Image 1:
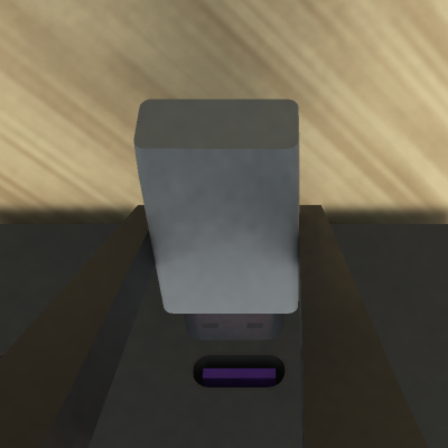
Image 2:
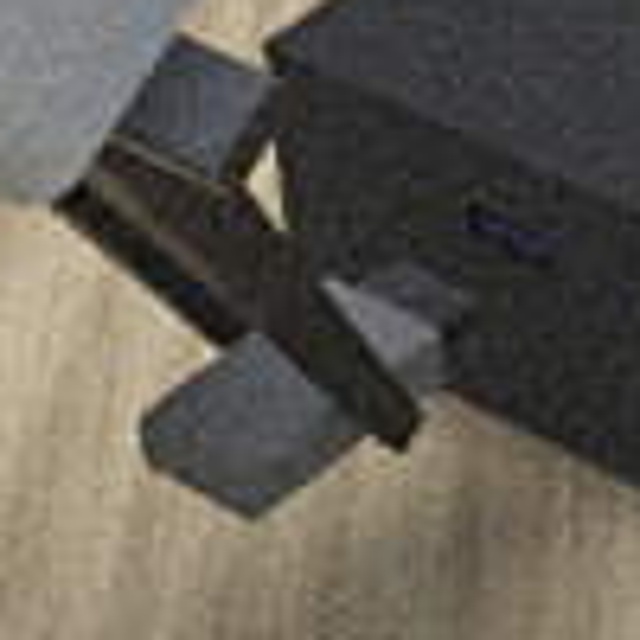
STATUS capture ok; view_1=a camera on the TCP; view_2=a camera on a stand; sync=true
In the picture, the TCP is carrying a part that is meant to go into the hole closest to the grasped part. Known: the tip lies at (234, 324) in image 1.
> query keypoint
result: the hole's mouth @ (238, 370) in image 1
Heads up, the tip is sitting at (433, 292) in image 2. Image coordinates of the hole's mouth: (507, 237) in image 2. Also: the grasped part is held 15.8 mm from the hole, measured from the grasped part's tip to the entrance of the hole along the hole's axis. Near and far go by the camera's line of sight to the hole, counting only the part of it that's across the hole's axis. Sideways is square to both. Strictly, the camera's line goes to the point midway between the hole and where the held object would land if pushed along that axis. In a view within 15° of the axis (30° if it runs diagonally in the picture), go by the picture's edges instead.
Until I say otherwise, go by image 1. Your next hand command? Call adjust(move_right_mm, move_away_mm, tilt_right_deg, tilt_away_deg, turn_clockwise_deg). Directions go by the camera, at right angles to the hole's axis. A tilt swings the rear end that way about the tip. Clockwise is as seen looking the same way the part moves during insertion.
adjust(0.0, 0.0, 0, 0, 0)
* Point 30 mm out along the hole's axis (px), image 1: (230, 275)
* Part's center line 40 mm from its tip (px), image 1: (221, 163)
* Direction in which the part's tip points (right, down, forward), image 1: [0.00, 0.68, 0.74]
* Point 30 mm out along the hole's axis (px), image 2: (365, 343)
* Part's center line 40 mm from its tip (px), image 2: (235, 439)
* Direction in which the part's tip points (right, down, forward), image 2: [0.65, -0.51, 0.56]
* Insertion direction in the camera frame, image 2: [0.65, -0.50, 0.57]
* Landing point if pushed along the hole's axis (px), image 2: (507, 237)
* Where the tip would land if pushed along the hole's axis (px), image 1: (238, 370)
